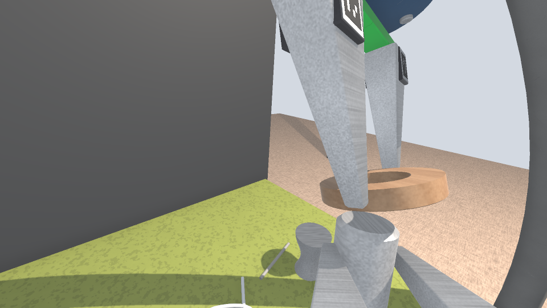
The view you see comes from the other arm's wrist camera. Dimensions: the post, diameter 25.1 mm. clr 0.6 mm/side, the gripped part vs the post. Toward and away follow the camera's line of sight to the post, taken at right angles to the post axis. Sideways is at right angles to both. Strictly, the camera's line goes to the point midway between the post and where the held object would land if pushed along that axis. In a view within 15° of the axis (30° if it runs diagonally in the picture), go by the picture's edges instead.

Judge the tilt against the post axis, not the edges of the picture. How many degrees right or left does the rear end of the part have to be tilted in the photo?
15° right.
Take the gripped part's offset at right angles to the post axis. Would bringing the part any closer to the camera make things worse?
No
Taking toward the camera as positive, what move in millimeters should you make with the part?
4 mm
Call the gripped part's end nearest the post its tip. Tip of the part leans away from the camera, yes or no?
No
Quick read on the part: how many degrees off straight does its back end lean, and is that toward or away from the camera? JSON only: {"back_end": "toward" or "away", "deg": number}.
{"back_end": "away", "deg": 2}
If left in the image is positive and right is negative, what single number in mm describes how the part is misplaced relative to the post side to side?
-3 mm
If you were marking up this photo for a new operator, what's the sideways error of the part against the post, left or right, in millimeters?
Right, 3 mm
